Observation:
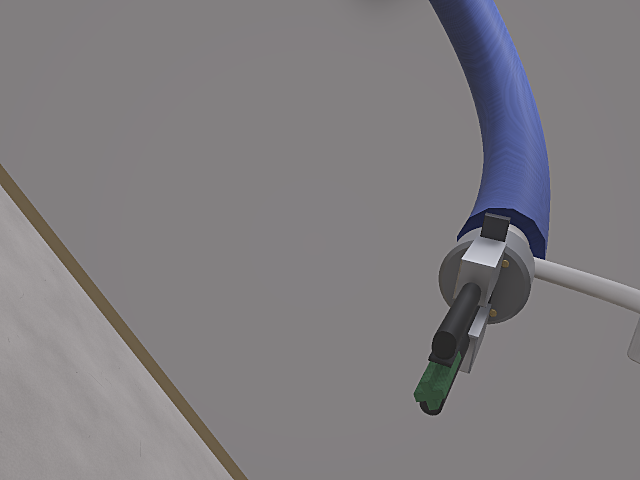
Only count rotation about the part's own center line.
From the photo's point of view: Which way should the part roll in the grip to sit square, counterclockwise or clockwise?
clockwise
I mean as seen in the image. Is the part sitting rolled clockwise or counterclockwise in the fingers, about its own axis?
counterclockwise
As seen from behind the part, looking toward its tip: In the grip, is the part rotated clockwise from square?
yes
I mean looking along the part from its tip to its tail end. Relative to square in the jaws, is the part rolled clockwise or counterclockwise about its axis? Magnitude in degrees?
29.7° counterclockwise
